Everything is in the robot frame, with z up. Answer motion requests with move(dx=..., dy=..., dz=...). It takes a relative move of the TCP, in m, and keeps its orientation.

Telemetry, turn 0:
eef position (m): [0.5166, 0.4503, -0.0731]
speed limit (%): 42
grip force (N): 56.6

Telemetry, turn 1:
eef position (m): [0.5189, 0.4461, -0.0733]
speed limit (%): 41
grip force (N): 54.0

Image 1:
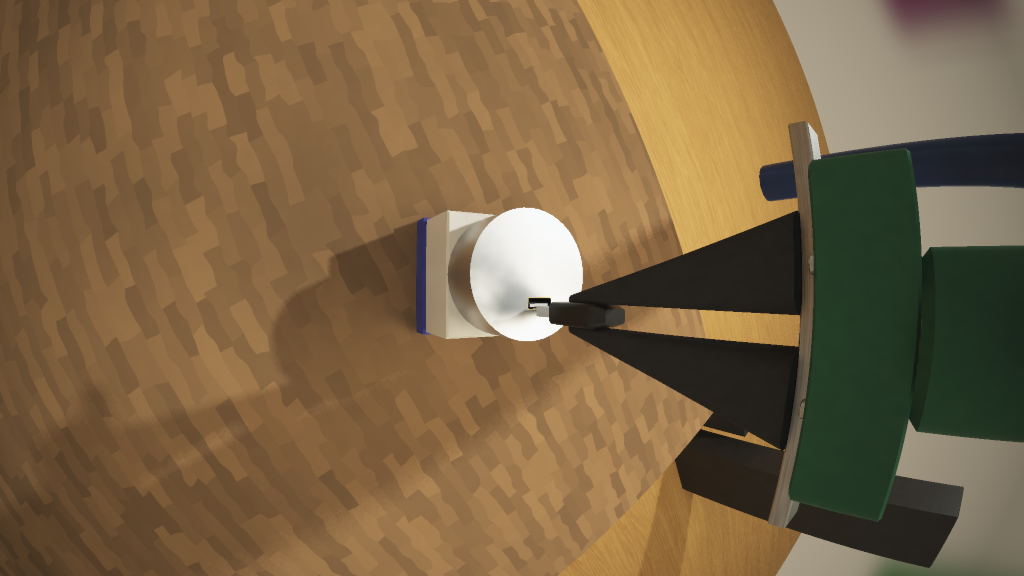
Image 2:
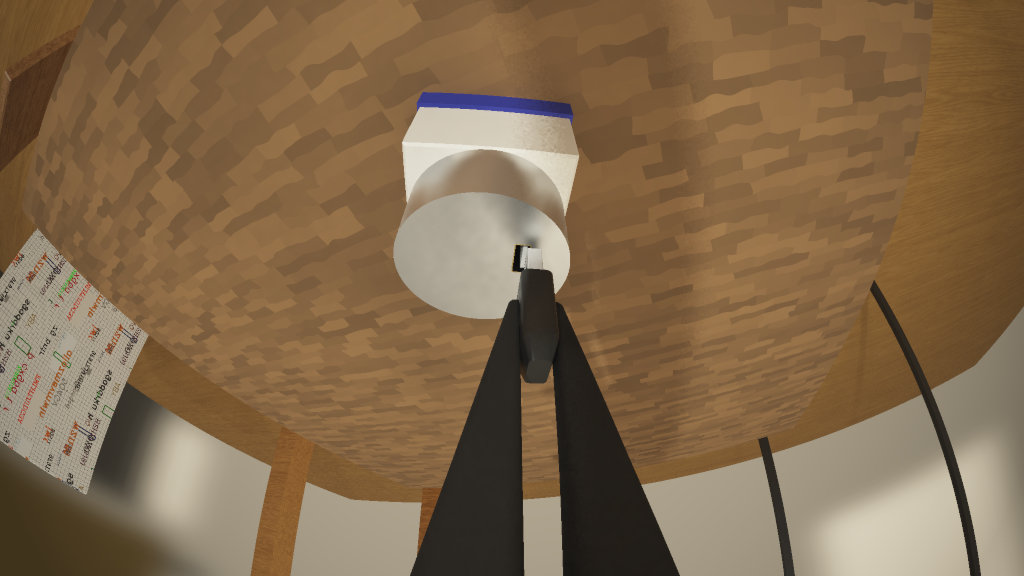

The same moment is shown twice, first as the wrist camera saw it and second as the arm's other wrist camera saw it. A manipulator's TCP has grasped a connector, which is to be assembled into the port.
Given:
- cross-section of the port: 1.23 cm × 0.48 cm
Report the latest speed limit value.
41%
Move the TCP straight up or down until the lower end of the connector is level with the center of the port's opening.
move(dx=0.0000, dy=0.0000, dz=-0.0030)
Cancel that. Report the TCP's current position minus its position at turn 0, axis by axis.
[0.0023, -0.0042, -0.0002]
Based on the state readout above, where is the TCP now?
[0.5189, 0.4461, -0.0733]
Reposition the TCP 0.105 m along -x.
move(dx=-0.1050, dy=0.0000, dz=0.0000)
